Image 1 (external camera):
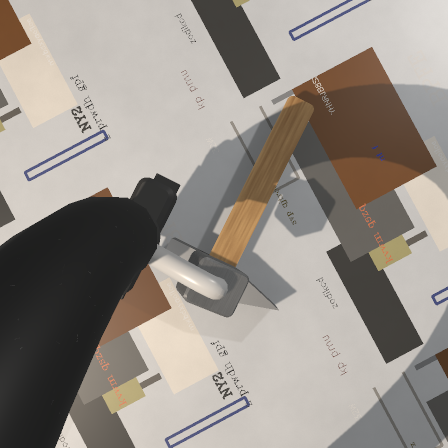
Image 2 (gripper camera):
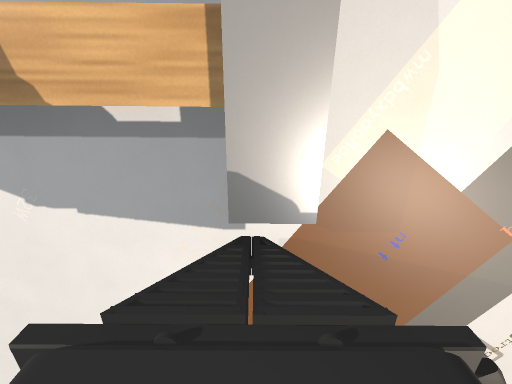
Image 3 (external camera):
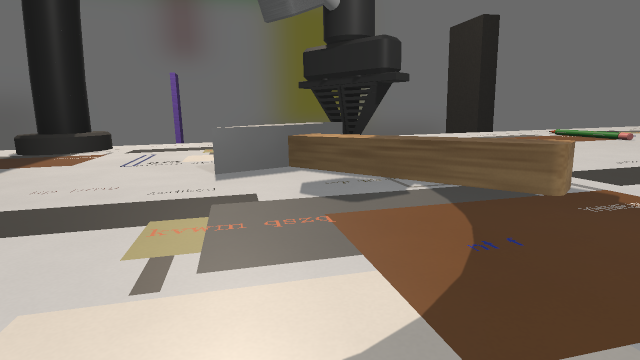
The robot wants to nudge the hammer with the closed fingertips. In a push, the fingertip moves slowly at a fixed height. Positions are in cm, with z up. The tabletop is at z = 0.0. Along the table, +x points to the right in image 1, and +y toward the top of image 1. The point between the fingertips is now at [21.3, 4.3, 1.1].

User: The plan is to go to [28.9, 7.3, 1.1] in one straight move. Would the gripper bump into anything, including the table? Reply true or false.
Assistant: true
